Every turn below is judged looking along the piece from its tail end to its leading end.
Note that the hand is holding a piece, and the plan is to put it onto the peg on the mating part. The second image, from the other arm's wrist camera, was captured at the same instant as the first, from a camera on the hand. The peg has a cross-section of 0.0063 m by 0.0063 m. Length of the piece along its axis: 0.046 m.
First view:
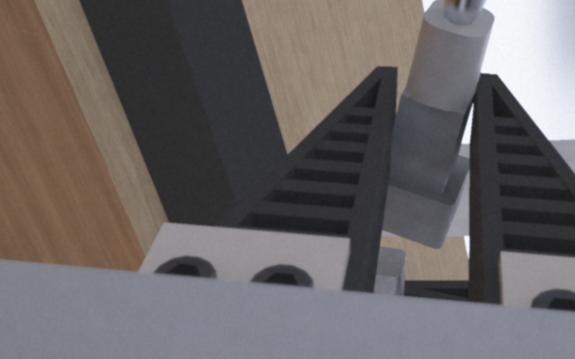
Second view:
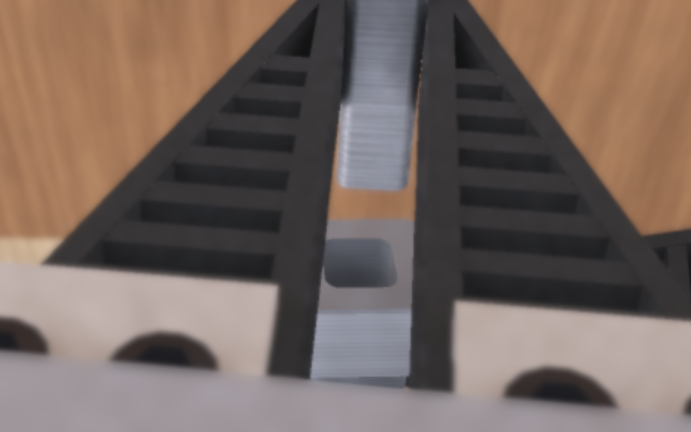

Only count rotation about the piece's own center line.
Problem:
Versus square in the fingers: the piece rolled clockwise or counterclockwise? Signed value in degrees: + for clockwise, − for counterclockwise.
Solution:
12
